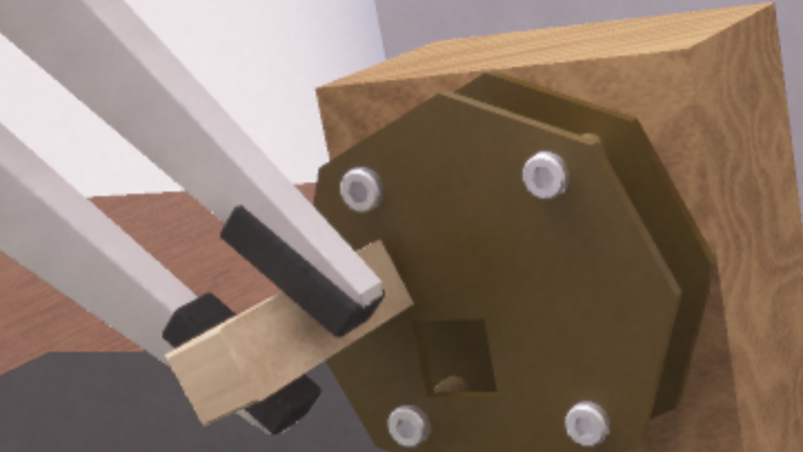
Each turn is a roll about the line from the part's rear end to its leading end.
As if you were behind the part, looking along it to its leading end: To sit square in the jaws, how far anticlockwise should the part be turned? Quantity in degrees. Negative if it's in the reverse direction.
26

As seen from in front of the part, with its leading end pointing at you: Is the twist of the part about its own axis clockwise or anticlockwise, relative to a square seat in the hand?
Anticlockwise
